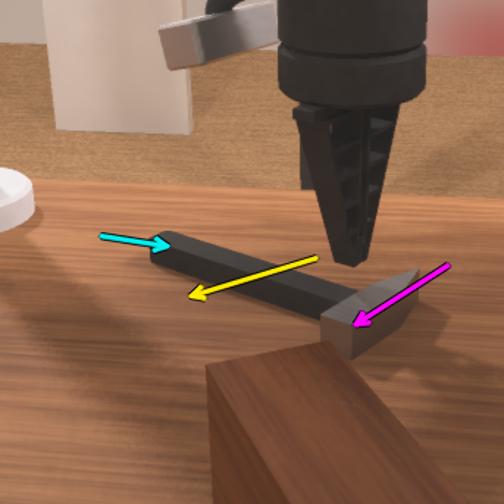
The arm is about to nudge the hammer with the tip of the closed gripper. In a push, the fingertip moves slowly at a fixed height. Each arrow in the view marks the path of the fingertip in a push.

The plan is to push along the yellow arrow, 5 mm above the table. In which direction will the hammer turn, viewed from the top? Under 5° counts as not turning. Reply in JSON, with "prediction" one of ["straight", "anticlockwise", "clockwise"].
{"prediction": "anticlockwise"}
